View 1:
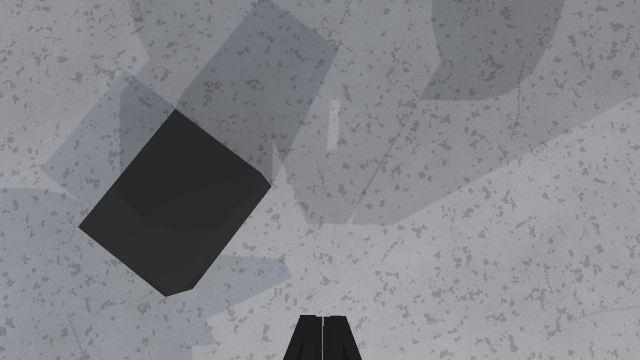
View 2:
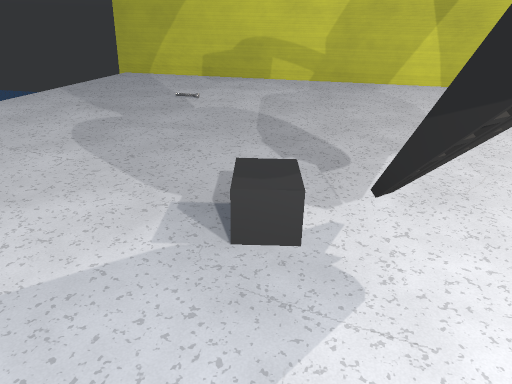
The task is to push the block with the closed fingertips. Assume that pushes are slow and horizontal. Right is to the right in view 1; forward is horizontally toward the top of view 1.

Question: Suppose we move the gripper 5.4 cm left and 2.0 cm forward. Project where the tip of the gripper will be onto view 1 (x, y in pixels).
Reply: [135, 249]

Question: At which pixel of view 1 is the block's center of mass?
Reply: [184, 204]

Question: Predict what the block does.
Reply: It slides, and turns clockwise by about 40° (seen from above).

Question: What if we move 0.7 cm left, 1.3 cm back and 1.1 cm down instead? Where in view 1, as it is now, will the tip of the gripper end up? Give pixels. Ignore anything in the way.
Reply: [298, 359]

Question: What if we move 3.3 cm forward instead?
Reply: [322, 203]

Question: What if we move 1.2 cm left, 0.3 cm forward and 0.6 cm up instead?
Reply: [277, 311]
